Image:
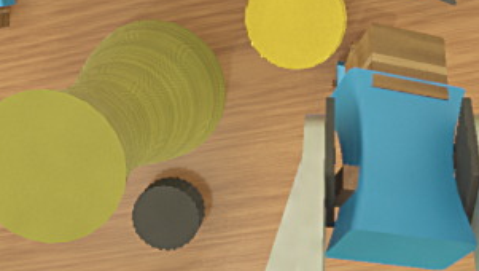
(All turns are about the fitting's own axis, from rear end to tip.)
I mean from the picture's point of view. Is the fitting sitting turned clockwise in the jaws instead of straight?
Yes
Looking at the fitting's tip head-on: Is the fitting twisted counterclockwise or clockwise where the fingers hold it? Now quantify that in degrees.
Counterclockwise, 20°
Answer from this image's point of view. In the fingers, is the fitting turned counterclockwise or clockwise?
Clockwise
